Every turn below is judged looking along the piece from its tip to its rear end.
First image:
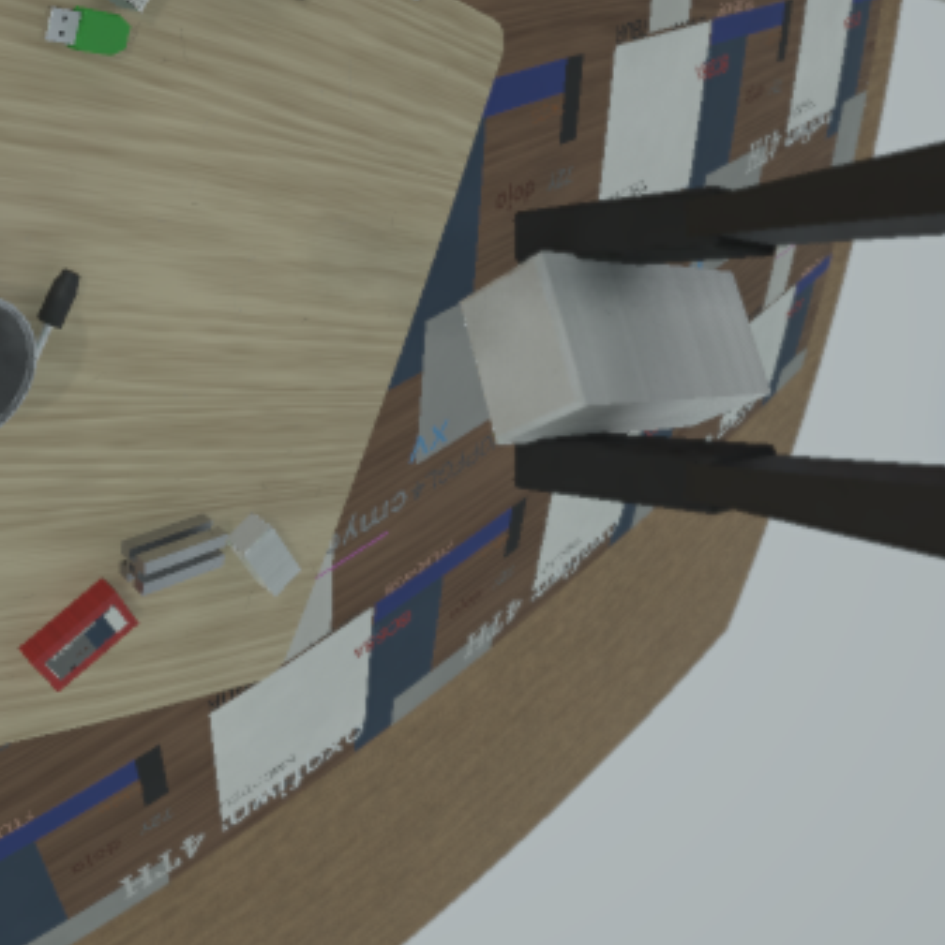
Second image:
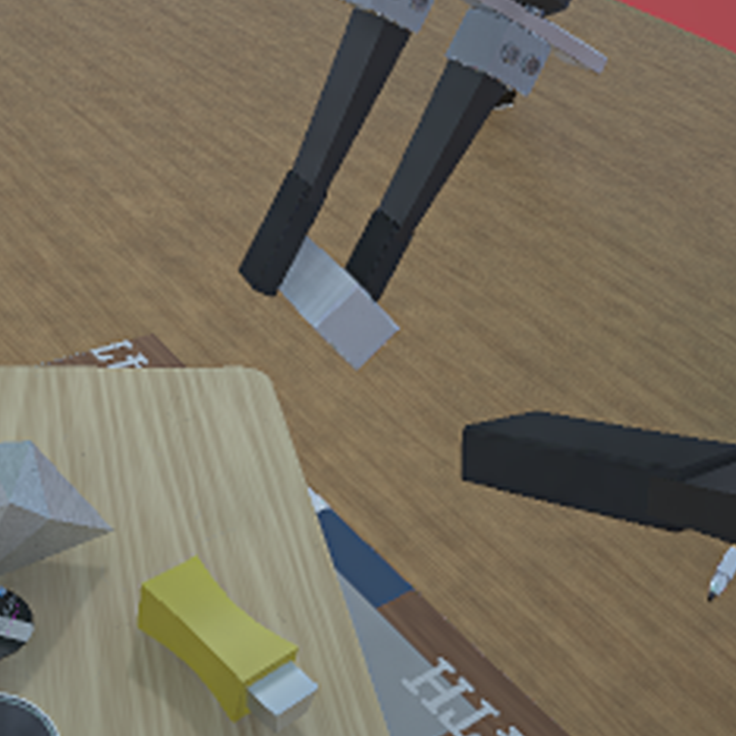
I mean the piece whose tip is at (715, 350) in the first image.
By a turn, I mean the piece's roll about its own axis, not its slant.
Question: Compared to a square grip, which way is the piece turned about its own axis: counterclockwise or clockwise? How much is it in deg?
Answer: 21° clockwise
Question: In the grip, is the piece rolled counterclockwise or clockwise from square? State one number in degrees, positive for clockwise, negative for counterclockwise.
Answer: 21
